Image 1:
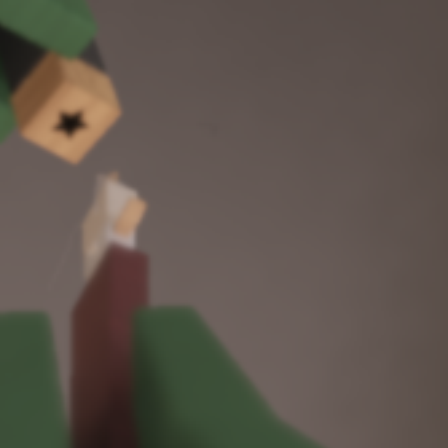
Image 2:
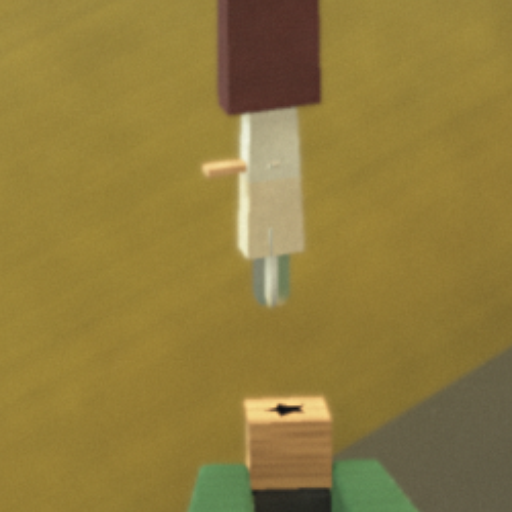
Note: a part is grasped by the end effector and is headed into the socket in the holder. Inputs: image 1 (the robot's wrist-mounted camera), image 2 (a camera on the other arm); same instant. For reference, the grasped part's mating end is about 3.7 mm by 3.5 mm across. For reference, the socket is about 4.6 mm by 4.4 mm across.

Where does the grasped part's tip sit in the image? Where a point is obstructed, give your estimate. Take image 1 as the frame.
[109, 181]

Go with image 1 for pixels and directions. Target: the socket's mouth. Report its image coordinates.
[70, 123]

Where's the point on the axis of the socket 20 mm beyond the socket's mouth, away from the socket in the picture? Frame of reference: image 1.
[105, 235]

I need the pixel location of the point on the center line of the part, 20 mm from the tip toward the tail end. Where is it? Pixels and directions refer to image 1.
[109, 278]

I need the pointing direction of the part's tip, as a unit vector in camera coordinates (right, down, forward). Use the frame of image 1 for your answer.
[0.12, -0.48, 0.87]

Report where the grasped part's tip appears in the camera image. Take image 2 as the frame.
[271, 302]

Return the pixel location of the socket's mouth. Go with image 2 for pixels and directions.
[286, 409]

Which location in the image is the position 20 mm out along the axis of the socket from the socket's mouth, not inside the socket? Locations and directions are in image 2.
[283, 217]

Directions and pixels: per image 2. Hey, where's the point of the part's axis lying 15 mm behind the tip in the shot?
[270, 164]

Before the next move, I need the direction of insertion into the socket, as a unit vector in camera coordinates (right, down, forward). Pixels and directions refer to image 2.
[0.05, 0.96, 0.27]

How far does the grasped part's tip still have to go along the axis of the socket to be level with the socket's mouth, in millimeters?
11.0 mm

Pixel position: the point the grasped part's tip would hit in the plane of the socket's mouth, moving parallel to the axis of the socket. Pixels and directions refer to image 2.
[273, 404]

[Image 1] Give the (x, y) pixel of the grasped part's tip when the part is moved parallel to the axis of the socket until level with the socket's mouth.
[90, 122]

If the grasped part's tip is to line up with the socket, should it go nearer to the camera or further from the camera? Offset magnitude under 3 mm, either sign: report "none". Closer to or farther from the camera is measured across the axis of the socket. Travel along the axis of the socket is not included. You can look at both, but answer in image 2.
none

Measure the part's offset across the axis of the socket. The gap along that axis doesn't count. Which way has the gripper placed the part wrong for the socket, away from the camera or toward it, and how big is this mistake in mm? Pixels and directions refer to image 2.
Away from the camera, 1.8 mm.

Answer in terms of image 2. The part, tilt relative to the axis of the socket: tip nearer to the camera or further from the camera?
Further

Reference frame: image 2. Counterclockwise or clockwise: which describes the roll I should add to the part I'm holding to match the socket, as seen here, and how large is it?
Clockwise, 13°.

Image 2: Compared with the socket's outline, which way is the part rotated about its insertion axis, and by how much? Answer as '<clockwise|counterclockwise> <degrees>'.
counterclockwise 13

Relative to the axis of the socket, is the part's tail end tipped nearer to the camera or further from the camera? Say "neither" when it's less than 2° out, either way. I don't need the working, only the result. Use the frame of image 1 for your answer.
Nearer

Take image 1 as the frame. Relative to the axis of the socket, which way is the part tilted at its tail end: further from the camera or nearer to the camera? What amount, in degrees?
13° nearer
